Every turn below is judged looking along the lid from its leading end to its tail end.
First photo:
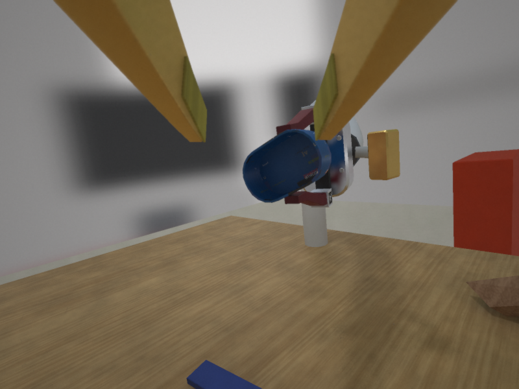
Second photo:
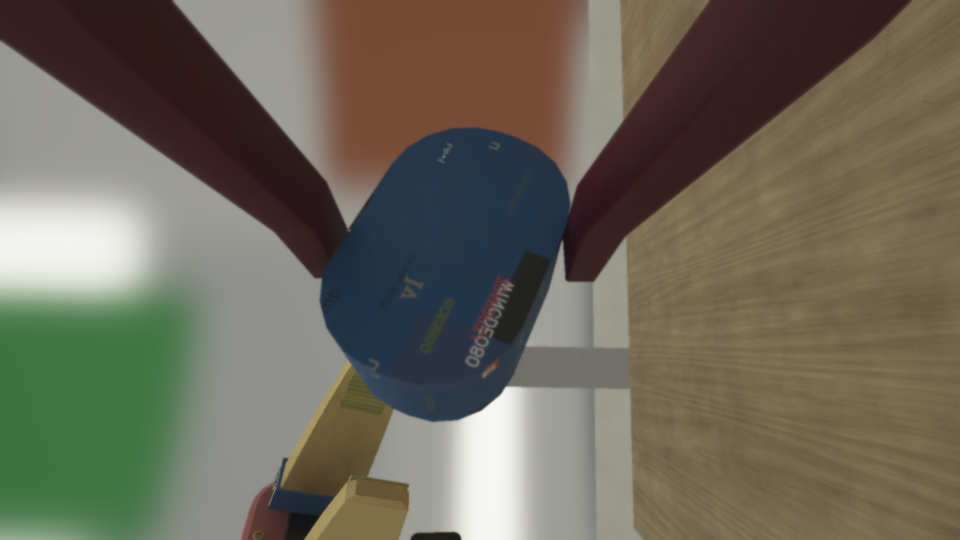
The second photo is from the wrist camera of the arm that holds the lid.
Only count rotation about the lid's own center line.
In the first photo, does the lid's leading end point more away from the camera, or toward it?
toward
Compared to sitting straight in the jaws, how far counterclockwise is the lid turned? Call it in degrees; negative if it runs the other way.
22.9
